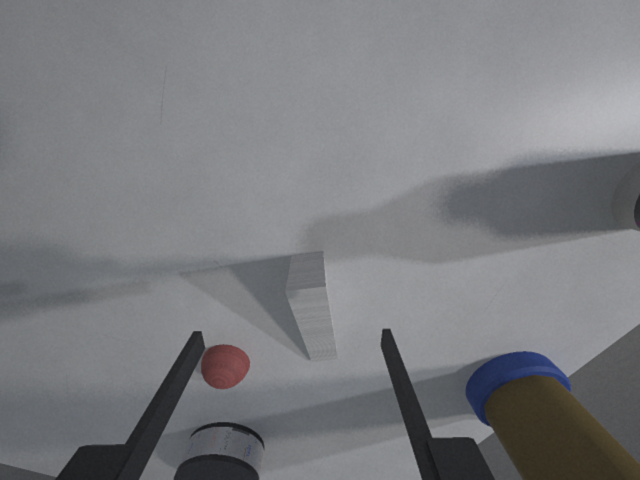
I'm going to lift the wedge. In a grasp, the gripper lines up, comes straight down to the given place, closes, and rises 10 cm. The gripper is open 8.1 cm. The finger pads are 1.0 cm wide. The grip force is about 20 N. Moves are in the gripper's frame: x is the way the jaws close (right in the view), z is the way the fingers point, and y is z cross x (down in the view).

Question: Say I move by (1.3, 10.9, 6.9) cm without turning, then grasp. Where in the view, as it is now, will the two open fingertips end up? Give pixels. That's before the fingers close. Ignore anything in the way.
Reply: (272, 376) and (364, 374)

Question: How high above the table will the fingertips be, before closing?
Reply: 2.0 cm

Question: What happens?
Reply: The fingers miss it, and close on air.

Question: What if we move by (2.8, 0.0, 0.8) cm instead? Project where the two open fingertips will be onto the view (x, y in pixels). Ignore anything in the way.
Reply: (268, 325) and (433, 323)

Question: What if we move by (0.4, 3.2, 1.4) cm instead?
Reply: (231, 364) and (376, 362)

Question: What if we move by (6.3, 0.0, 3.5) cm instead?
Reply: (336, 292) and (472, 291)

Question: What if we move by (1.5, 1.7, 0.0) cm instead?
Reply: (242, 364) and (408, 362)

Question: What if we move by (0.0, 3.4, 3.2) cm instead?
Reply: (234, 341) and (363, 340)

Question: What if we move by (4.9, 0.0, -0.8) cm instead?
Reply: (310, 350) and (495, 348)
